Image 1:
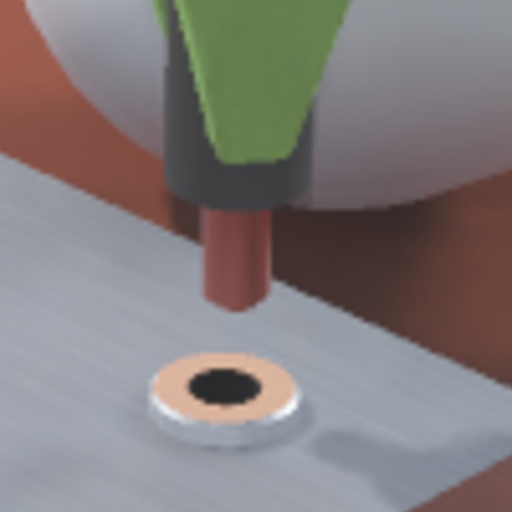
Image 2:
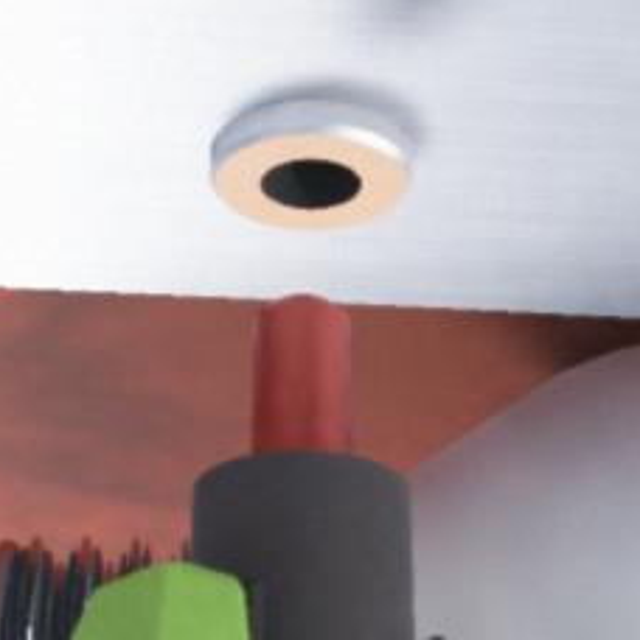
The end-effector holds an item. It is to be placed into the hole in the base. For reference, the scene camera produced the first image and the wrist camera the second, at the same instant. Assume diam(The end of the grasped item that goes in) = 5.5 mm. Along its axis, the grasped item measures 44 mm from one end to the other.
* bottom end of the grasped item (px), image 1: [235, 300]
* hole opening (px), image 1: [224, 387]
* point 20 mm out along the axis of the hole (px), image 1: [229, 164]
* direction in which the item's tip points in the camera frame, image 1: [-0.04, 0.81, 0.59]
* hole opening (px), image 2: [310, 184]
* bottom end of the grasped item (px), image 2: [302, 309]
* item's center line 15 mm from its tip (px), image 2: [301, 566]
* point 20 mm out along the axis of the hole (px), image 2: [310, 509]
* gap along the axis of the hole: 7.9 mm
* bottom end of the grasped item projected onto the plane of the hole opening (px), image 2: [302, 188]
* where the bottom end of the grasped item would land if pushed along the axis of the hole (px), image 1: [233, 386]
